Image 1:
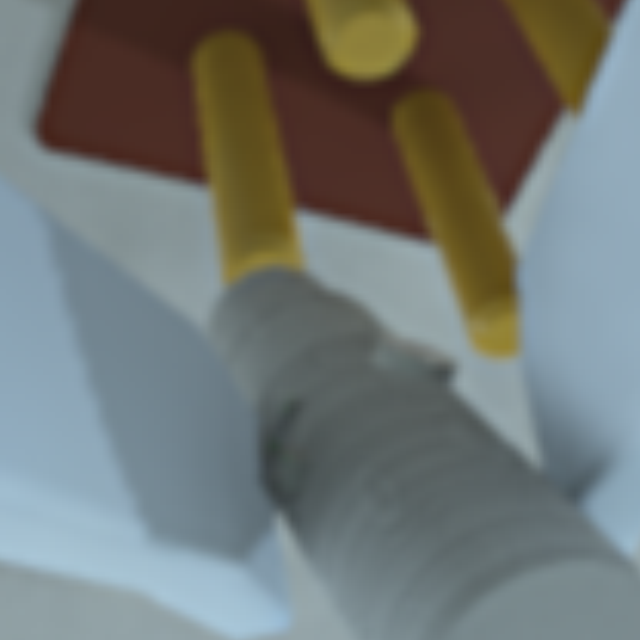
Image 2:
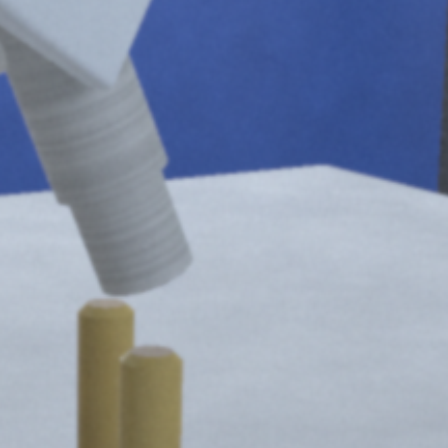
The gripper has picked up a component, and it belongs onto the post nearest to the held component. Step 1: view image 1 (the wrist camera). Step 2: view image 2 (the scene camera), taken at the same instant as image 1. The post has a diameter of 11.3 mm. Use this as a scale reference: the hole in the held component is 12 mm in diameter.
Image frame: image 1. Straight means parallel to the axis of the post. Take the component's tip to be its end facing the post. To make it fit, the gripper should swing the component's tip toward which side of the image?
Right

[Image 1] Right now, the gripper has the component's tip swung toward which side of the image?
Left

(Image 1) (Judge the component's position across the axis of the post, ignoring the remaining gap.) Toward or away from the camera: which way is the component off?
Toward the camera

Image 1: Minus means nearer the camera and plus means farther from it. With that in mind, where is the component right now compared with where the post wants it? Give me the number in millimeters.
-1.4 mm

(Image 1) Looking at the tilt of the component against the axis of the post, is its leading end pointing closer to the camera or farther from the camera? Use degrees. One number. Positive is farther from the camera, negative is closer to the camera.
20

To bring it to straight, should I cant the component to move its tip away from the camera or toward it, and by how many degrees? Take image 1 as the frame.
Tip toward the camera, 20°

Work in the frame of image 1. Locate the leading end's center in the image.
(273,331)

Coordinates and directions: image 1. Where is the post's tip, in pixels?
(264,276)

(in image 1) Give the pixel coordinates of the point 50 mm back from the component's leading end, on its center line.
(387,479)

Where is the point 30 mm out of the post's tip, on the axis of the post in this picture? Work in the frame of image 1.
(292,424)

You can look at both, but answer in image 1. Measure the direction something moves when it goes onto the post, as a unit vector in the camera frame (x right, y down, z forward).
[-0.23, -0.74, 0.63]

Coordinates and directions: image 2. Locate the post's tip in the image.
(151,350)

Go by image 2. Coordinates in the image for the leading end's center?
(147,275)

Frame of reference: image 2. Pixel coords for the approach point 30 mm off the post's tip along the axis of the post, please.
(154,183)

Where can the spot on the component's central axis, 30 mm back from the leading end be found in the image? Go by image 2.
(88,118)

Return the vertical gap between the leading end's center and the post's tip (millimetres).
14.0 mm

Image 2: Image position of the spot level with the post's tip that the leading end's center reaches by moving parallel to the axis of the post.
(146,352)

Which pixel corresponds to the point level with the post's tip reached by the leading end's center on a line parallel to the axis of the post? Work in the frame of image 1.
(261,268)

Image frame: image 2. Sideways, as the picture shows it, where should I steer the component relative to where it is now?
Further right

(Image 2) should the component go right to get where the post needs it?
yes

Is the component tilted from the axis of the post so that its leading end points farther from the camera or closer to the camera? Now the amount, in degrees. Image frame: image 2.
farther, 7°

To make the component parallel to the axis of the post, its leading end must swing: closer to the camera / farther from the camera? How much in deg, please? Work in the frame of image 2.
closer, 7°
